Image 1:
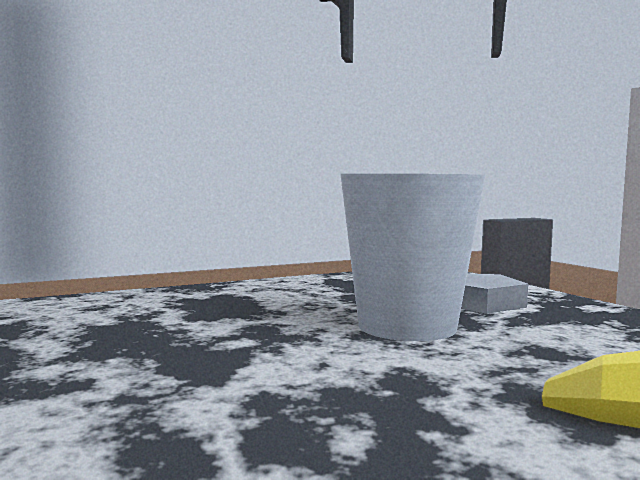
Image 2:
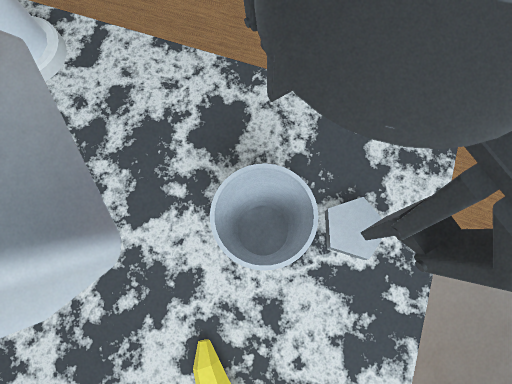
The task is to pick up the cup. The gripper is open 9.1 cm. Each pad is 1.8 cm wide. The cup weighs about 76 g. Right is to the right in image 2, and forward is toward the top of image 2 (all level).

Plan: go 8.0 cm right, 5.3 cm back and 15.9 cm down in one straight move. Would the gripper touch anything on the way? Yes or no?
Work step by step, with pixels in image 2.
Path of the gripper's tip: [326, 156] to [376, 261]
Height above the table: 17.0 cm to 1.1 cm
After 18.0 cm, a finger hits the pentagonal solid steel block at [342, 225].
Answer: Yes
